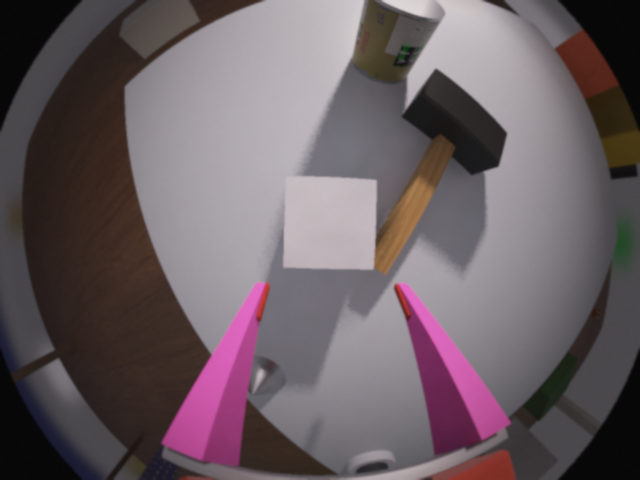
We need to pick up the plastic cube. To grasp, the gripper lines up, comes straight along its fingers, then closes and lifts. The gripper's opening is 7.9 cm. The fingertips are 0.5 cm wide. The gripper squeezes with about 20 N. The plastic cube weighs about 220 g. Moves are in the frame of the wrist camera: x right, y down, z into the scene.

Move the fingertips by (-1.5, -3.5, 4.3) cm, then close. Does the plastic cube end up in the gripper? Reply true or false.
false

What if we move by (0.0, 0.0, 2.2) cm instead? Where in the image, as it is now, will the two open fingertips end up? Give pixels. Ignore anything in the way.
(276, 279) and (383, 279)

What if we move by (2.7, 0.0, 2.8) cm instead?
(314, 278) and (413, 276)

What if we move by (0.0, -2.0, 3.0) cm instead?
(278, 251) and (381, 252)

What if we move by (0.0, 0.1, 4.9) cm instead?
(283, 274) and (374, 275)
